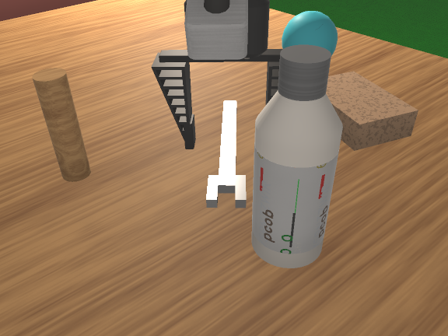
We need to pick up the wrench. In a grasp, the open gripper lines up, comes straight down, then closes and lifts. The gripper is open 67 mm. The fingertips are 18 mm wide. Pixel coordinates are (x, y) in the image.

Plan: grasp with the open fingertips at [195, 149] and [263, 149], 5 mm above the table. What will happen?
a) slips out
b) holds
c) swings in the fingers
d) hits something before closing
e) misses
b
